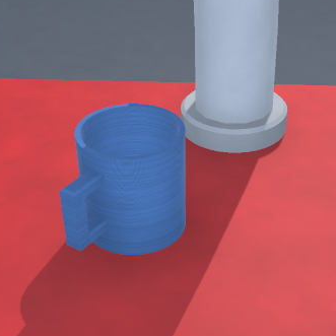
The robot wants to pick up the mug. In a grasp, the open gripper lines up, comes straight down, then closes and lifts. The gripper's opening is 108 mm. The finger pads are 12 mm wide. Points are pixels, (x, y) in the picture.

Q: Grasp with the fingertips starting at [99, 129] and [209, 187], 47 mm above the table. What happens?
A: It's held firmly, and lifts cleanly.
